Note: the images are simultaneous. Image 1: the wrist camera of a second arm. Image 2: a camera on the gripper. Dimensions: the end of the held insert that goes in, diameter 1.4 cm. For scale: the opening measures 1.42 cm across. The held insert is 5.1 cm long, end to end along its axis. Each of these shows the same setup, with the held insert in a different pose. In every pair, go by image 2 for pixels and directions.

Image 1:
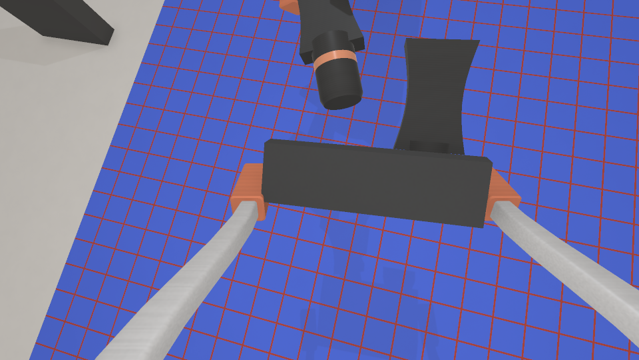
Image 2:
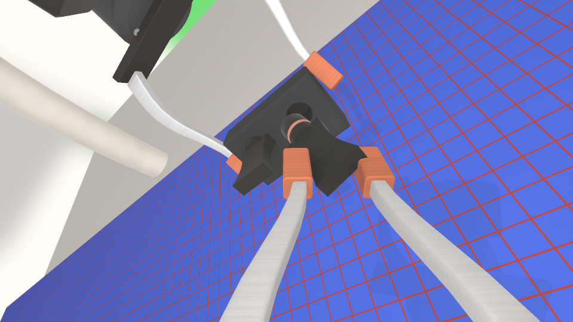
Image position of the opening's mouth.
[299, 115]
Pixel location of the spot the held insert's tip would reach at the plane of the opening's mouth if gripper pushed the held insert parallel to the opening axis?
[292, 115]
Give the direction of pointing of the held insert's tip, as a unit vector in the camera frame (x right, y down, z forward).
[-0.34, -0.44, 0.83]

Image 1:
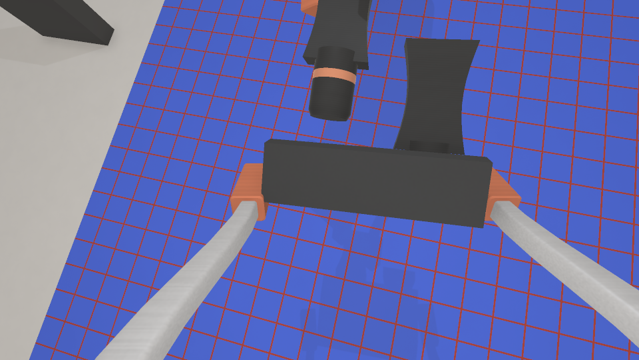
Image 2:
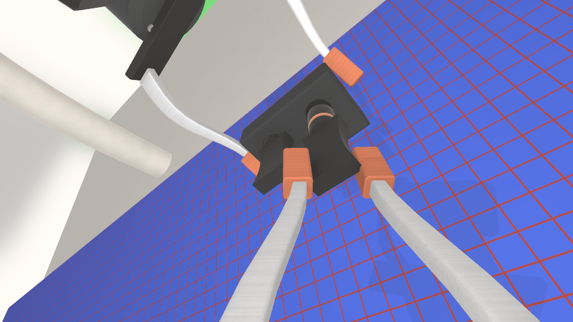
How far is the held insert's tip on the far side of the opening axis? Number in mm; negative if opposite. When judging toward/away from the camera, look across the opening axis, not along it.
-1.7
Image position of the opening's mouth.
[319, 112]
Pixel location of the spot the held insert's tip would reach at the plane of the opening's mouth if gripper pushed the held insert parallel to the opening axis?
[319, 109]
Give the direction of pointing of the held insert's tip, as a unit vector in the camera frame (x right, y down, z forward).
[0.00, -0.57, 0.82]

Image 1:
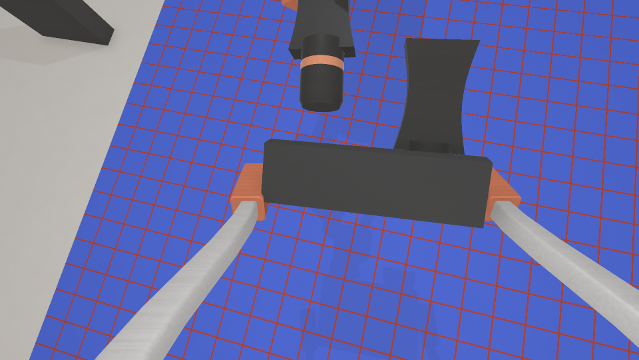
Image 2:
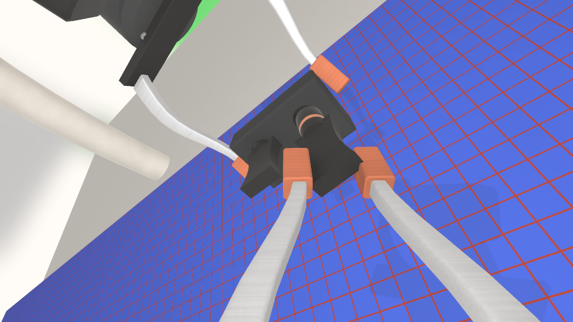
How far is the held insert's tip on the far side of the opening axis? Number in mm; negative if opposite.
-4.8
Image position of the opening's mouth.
[306, 118]
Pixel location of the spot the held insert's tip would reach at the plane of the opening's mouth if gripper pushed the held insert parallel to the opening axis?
[307, 109]
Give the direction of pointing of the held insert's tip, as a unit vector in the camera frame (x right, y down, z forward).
[-0.15, -0.54, 0.83]

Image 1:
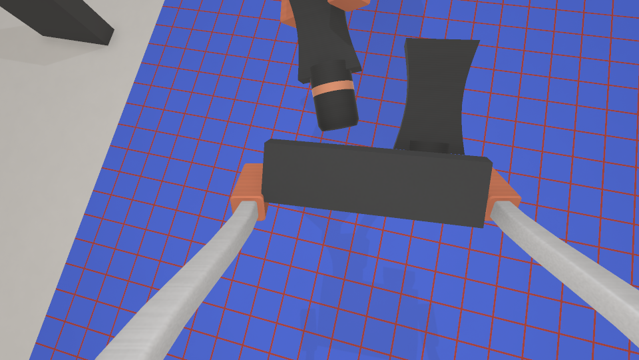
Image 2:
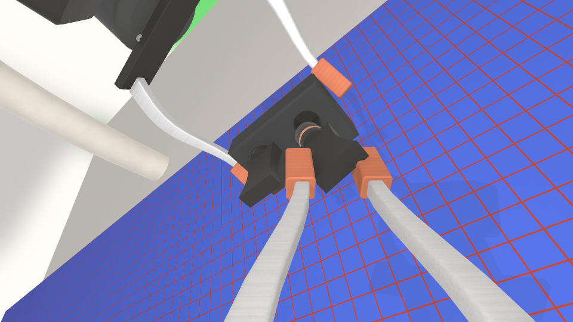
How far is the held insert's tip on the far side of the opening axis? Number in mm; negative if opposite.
3.4
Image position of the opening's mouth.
[307, 123]
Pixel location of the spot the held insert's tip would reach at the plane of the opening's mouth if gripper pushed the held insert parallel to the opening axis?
[306, 129]
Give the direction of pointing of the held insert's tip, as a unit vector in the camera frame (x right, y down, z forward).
[-0.17, -0.33, 0.93]

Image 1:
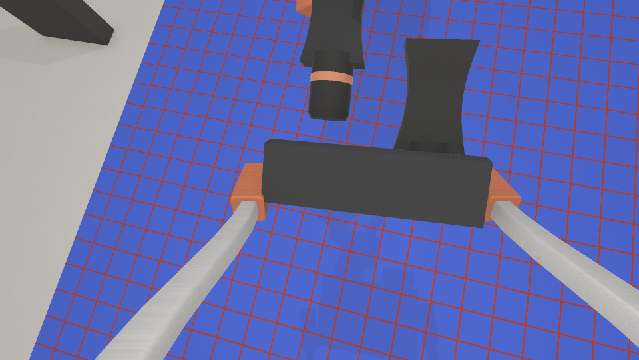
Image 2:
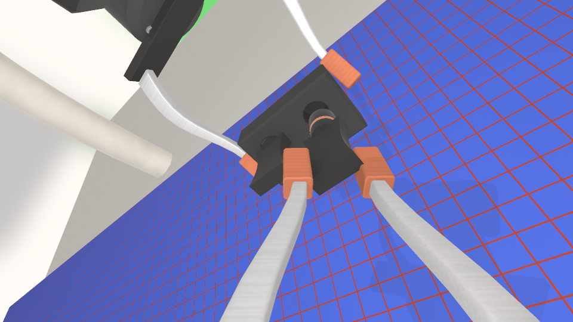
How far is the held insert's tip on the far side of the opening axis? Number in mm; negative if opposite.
0.7
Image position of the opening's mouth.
[316, 114]
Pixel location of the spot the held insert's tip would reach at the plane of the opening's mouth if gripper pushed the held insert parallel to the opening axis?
[320, 114]
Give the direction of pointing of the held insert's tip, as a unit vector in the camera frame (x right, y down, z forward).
[0.01, -0.51, 0.86]
